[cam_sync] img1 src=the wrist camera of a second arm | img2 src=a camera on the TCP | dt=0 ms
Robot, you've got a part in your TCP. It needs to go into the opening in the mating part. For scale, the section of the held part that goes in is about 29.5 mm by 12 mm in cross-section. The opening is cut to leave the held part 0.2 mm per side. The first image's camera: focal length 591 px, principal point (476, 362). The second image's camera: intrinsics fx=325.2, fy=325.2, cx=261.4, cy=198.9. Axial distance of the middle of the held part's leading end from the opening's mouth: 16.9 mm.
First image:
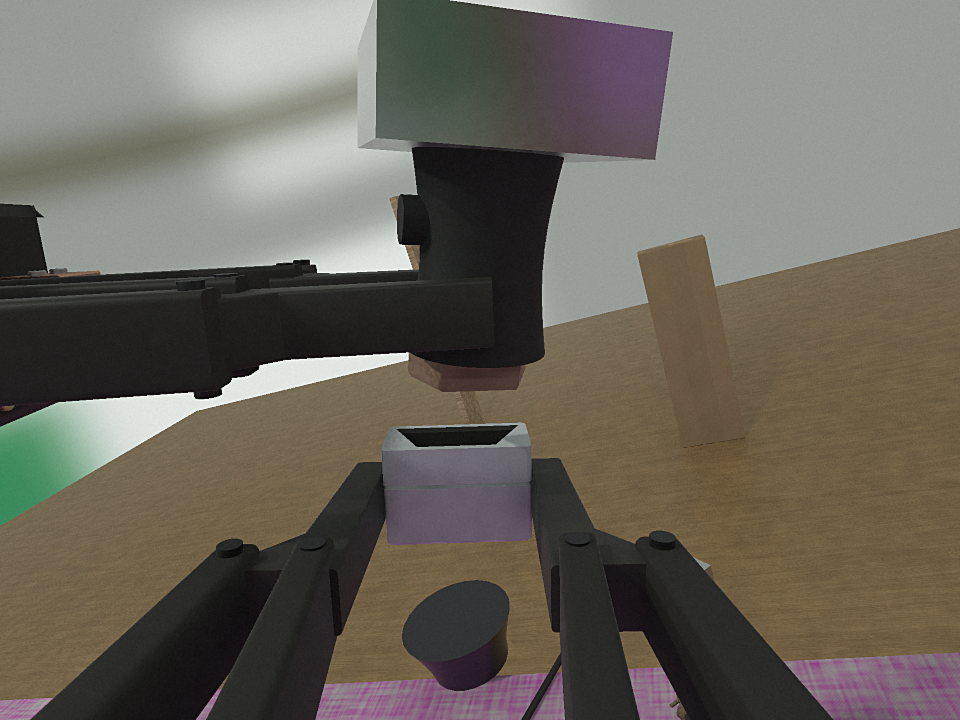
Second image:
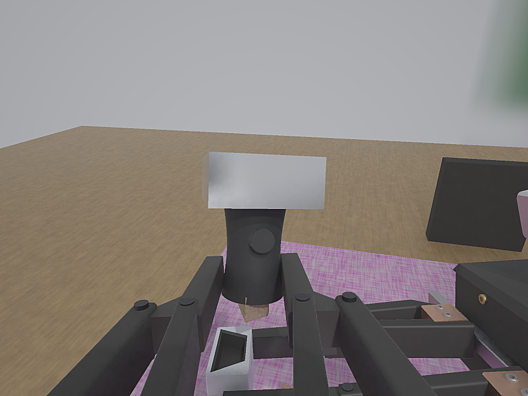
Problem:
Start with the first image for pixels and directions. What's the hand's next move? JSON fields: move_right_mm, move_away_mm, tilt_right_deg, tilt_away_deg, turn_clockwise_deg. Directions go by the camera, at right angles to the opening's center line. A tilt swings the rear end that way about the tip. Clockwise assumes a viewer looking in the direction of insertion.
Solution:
{"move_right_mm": -4.7, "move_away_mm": 10.6, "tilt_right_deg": -5, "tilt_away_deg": 4, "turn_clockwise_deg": 14}
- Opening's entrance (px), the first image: (456, 435)
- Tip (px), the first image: (474, 382)
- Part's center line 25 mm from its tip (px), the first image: (480, 276)
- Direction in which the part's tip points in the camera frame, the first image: [-0.06, 0.95, 0.29]
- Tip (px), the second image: (251, 308)
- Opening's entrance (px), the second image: (231, 347)
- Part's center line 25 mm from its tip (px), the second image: (253, 257)
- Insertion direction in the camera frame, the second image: [0.05, 0.99, 0.16]
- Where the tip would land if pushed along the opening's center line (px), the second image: (253, 341)
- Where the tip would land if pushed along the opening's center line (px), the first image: (476, 450)

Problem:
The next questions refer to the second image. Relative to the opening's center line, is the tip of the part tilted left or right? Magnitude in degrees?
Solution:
5° left

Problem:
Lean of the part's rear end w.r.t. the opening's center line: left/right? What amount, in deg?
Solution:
5° right

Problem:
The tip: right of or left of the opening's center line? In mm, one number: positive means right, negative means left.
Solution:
11.0

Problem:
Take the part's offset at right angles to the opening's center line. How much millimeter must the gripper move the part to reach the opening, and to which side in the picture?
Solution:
11.0 mm to the left
